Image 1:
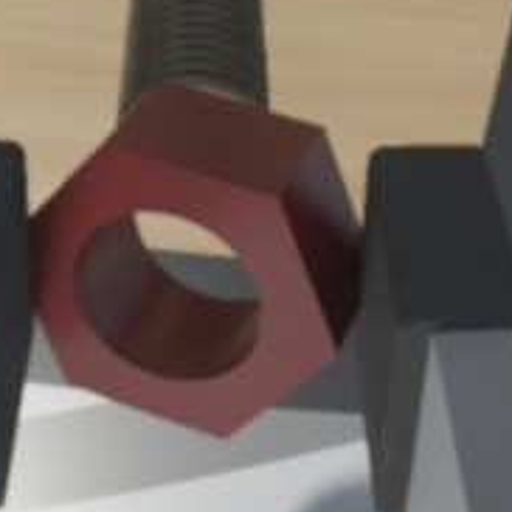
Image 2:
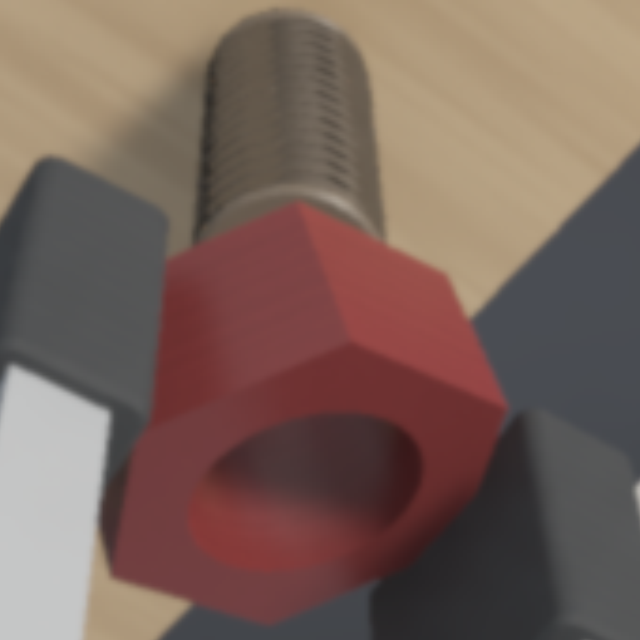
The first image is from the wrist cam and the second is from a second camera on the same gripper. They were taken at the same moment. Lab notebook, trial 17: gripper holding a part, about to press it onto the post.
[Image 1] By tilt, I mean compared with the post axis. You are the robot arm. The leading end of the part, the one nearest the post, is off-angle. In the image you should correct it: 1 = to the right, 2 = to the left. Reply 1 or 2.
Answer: 2

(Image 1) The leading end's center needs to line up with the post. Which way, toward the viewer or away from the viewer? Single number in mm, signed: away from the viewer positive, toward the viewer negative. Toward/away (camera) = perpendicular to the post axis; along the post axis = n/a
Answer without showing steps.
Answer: 0.2

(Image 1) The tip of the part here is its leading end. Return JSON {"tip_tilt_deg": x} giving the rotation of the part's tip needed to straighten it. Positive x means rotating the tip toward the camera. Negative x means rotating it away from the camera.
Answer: {"tip_tilt_deg": 5}

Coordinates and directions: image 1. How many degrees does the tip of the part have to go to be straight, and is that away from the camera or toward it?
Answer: 5°, toward the camera

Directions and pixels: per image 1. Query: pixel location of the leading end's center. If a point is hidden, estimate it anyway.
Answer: (220,222)

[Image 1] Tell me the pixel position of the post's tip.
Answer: (193,148)

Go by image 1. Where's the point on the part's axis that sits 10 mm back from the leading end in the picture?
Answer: (181,278)

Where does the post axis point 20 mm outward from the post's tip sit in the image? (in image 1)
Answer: (190,271)

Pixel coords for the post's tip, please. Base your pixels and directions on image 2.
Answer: (289,275)

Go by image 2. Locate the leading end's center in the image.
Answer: (258,352)

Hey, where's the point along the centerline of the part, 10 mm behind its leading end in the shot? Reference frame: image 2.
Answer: (293,455)

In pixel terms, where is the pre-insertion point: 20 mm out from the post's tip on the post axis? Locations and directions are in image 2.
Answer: (291,420)

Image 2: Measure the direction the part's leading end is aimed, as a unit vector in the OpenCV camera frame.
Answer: [-0.25, -0.75, 0.61]

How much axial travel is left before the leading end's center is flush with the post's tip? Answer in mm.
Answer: 13.0 mm

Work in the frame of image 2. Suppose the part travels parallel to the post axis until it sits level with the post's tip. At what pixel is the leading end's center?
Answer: (259,263)

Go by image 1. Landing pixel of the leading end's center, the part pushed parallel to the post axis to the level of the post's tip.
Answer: (220,146)

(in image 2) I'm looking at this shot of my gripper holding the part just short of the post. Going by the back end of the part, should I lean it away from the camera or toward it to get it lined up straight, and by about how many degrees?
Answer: Toward the camera, 15°
